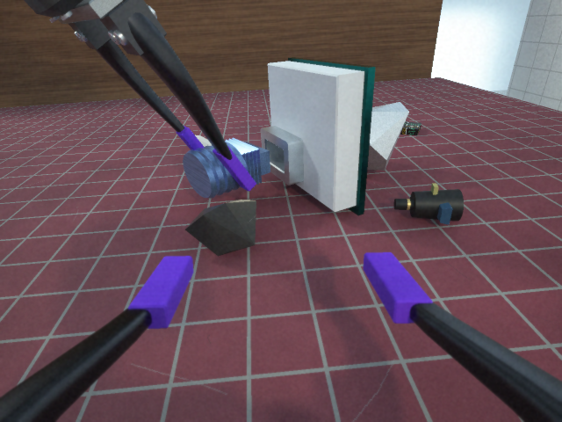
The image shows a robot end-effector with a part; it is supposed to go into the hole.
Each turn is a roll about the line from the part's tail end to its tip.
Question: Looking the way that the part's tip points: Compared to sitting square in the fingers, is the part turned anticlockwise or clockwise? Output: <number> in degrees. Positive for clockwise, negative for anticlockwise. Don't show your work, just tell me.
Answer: 0.0
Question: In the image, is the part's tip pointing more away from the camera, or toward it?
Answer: away
